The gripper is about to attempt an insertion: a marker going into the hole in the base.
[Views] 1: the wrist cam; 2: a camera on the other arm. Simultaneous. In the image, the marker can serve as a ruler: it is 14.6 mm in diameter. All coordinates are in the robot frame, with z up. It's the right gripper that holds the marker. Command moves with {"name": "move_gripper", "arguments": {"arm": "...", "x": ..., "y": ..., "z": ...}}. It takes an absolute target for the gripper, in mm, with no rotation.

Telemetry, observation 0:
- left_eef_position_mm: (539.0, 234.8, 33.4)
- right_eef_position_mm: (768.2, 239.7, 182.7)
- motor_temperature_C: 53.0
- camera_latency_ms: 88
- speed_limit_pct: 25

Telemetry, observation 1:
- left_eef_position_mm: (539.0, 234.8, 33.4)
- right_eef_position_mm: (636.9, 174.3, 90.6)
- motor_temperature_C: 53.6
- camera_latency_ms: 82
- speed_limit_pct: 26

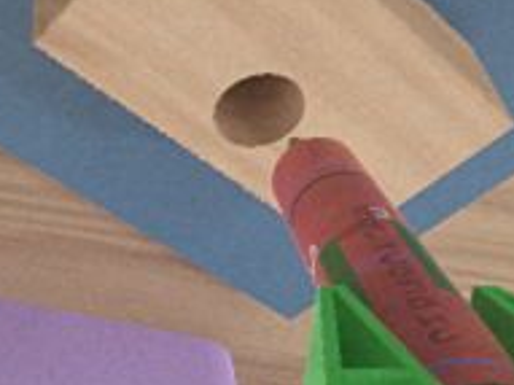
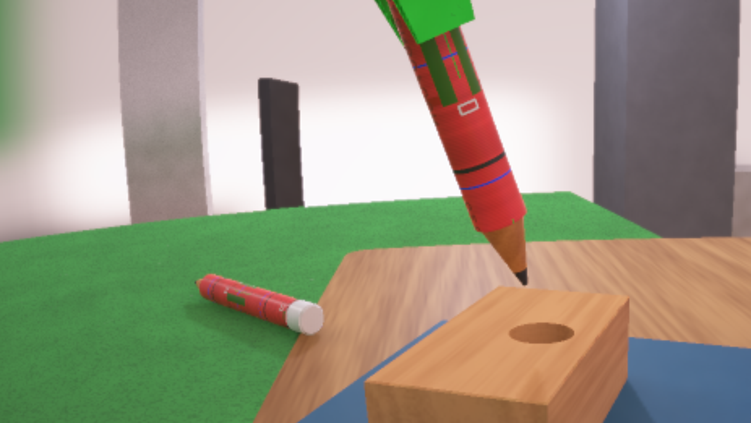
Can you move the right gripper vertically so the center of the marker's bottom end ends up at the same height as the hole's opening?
{"name": "move_gripper", "arguments": {"arm": "right", "x": 636.9, "y": 174.3, "z": 77.2}}
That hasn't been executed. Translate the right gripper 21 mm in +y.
{"name": "move_gripper", "arguments": {"arm": "right", "x": 636.9, "y": 195.3, "z": 90.6}}
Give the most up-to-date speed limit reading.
26%
